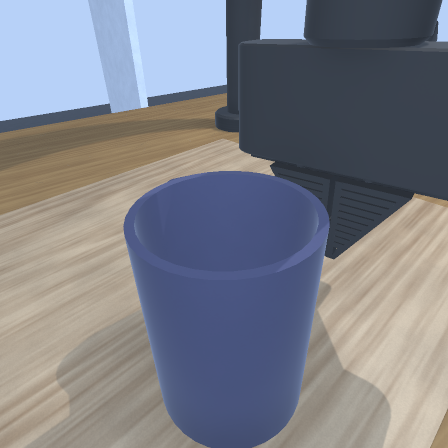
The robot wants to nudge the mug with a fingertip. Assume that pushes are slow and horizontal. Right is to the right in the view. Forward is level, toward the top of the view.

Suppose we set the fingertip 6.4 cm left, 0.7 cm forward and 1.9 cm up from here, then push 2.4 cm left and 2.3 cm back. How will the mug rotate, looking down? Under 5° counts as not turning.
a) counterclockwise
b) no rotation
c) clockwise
a
